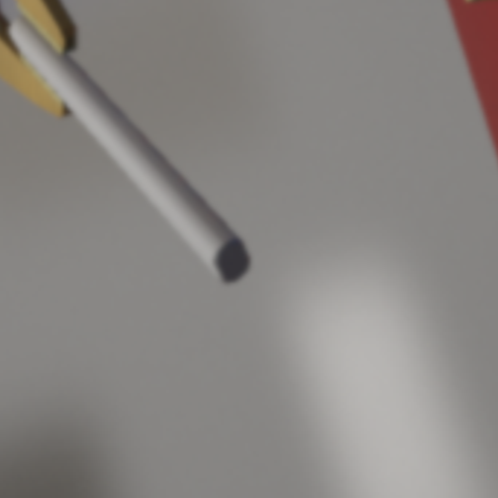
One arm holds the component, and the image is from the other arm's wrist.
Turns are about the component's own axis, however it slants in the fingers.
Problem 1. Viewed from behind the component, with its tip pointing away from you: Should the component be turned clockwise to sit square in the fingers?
No

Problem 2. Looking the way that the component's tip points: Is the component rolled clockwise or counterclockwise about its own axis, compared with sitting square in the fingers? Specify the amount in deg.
Clockwise, 24°
